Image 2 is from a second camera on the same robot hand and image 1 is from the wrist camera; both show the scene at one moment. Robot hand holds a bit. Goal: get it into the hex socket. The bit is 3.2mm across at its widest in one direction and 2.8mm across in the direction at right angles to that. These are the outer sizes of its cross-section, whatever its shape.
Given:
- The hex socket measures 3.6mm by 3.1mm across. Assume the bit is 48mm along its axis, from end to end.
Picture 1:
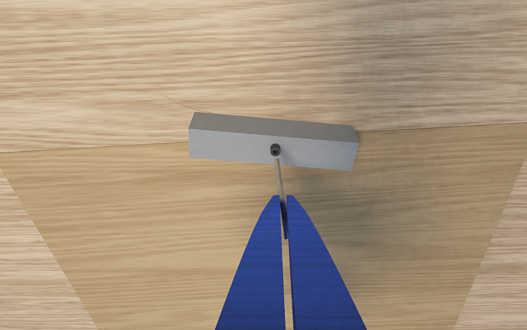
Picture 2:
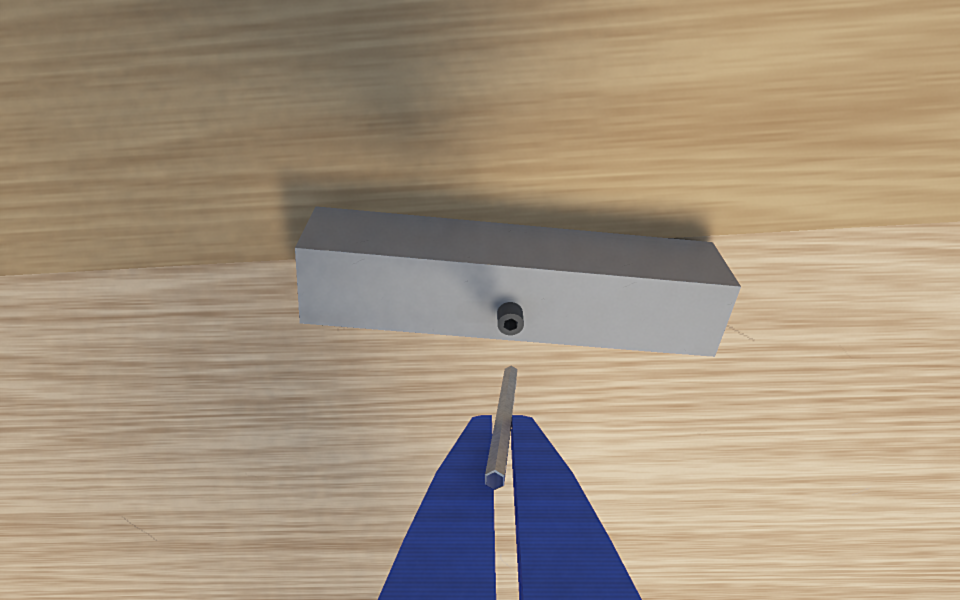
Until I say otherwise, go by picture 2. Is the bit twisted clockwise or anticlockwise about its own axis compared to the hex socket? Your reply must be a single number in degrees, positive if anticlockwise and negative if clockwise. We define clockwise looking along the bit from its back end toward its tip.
5

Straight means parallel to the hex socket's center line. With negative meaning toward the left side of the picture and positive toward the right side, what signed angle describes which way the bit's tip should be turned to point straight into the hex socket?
-4°

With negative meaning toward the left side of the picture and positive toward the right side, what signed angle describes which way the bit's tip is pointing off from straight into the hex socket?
+4°

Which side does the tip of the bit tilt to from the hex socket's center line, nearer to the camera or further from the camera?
Further

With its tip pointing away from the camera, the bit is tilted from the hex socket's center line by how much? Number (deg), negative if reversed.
21

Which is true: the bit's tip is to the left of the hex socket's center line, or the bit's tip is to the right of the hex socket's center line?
Left

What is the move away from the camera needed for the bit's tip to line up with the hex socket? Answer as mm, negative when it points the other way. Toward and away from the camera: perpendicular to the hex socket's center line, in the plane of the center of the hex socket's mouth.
-3.5

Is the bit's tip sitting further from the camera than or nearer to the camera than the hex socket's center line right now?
Further

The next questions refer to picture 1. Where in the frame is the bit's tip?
x=276, y=159

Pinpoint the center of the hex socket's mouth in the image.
x=275, y=152

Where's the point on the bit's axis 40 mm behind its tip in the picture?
x=285, y=224

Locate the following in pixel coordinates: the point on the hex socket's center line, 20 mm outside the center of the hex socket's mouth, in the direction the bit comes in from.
x=276, y=172

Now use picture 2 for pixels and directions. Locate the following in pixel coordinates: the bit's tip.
x=511, y=372

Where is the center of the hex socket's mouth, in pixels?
x=510, y=324

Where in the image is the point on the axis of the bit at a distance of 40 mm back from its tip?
x=498, y=455

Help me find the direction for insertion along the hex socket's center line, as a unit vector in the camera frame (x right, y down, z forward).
[0.00, -0.54, 0.84]

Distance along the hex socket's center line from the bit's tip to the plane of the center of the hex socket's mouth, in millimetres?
12.8 mm

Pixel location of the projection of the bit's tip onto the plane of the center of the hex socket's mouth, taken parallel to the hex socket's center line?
x=508, y=337

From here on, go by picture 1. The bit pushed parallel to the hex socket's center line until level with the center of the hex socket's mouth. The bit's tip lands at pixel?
x=276, y=147
